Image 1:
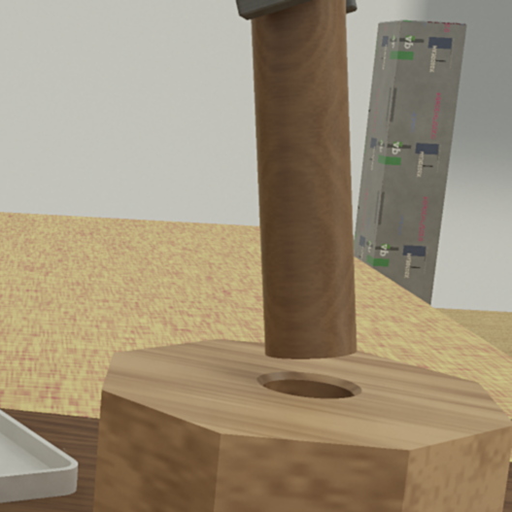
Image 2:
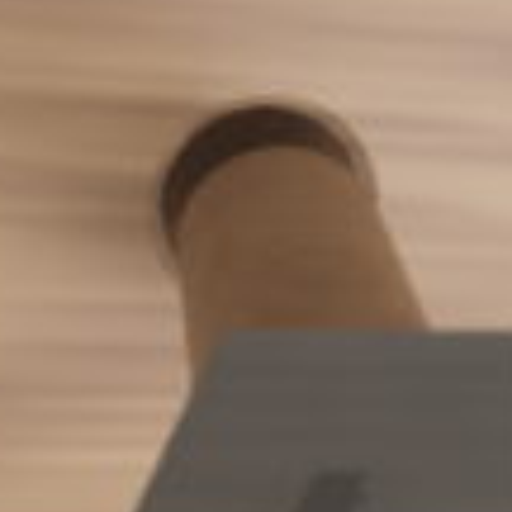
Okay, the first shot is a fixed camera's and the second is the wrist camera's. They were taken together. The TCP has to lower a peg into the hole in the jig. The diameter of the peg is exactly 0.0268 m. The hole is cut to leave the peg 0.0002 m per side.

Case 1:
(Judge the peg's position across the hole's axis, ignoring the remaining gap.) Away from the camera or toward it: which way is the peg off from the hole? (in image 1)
toward
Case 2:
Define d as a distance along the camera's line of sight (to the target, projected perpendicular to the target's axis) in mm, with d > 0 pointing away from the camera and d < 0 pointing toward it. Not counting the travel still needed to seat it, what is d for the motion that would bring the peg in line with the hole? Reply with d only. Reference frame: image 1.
2
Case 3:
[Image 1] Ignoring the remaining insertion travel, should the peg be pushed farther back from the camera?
Yes.
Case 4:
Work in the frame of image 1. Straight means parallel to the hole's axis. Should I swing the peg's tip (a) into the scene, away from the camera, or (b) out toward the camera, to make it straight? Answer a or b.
a
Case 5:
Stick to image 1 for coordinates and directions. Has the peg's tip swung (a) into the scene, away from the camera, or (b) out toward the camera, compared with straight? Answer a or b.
b
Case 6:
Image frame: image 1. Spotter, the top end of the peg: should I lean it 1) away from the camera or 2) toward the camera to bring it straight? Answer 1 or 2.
2
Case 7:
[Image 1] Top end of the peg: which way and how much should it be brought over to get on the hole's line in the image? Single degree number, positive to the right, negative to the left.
8°
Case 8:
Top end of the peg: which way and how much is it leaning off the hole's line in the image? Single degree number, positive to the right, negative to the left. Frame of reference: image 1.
-8°
